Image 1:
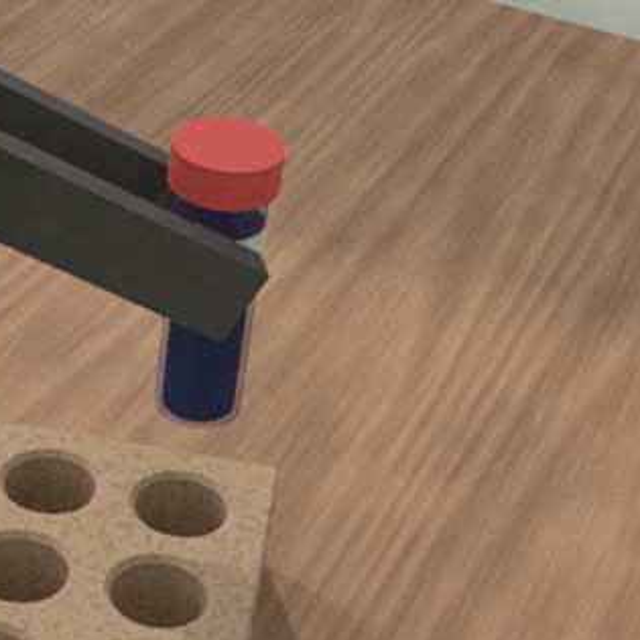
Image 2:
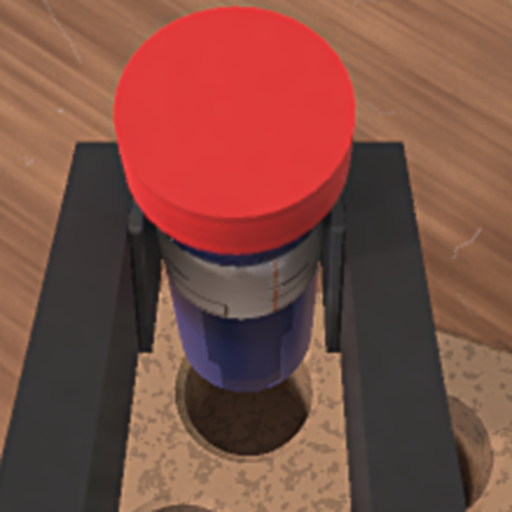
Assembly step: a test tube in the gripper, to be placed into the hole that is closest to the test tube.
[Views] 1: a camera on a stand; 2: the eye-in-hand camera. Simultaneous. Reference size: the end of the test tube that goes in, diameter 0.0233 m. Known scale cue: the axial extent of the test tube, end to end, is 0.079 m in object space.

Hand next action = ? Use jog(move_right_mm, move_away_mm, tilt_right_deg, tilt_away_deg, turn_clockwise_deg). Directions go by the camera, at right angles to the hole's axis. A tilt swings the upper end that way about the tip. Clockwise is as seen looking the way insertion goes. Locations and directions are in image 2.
jog(-0.1, -1.0, 0, 0, 0)
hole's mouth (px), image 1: (181, 503)
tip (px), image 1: (197, 405)
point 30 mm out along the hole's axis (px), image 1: (192, 418)
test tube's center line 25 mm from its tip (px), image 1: (206, 328)
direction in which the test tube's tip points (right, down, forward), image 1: [-0.08, 0.78, 0.62]
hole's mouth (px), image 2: (248, 389)
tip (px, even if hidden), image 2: (245, 329)
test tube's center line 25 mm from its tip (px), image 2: (243, 277)
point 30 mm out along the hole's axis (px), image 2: (246, 341)
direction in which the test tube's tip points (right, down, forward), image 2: [0.00, 0.44, 0.90]
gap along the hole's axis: 34 mm
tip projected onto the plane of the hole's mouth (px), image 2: (248, 384)
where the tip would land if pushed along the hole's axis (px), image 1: (184, 503)
